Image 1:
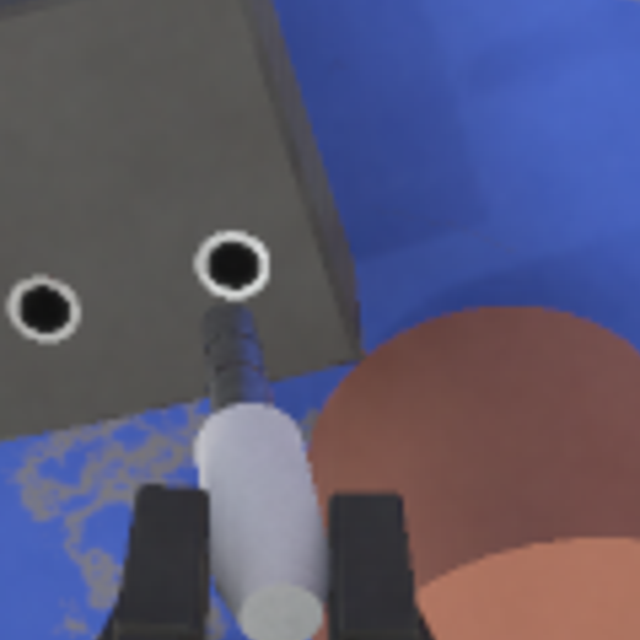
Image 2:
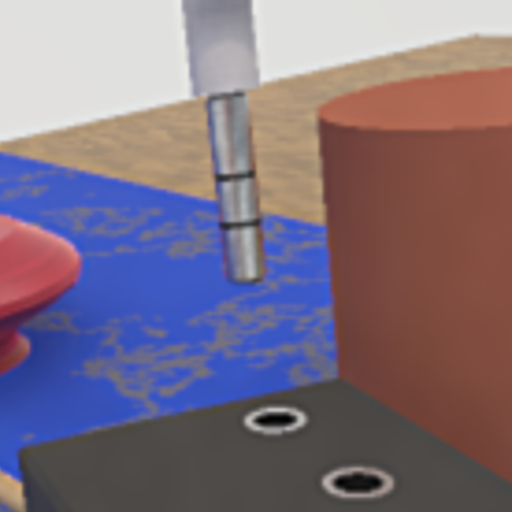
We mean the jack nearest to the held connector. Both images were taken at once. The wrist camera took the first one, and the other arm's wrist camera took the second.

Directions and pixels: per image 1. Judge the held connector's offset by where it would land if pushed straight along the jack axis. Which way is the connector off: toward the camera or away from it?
Toward the camera, 2 mm.
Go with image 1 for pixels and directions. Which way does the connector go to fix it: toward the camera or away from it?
Away from the camera, 2 mm.
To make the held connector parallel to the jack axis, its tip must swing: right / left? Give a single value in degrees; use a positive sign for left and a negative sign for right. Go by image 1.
-6
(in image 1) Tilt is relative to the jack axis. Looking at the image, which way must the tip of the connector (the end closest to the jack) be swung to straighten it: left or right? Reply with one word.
right
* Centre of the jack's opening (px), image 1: [233, 265]
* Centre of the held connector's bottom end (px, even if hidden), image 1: [227, 323]
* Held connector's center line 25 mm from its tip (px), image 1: [245, 424]
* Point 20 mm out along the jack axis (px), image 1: [228, 328]
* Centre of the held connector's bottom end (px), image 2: [246, 281]
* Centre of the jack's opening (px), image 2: [275, 420]
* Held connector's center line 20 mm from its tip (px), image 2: [233, 155]
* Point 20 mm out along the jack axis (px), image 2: [264, 302]
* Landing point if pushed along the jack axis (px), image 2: [260, 421]
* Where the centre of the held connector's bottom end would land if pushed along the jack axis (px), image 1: [233, 248]
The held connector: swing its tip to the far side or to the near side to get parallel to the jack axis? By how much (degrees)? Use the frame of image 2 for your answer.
6° to the far side
